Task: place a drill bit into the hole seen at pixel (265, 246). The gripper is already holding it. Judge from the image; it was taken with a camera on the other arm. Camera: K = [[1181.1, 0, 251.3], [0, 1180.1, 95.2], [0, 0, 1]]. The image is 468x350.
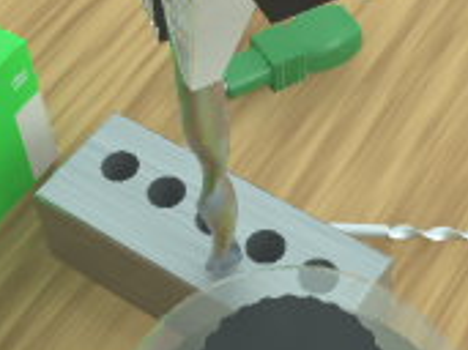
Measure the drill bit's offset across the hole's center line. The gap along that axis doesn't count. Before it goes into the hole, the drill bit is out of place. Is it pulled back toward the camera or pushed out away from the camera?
Pulled back

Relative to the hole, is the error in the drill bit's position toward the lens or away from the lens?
Toward the lens

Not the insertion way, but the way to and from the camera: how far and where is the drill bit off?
2.9 mm too close to the camera

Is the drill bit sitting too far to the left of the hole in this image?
Yes
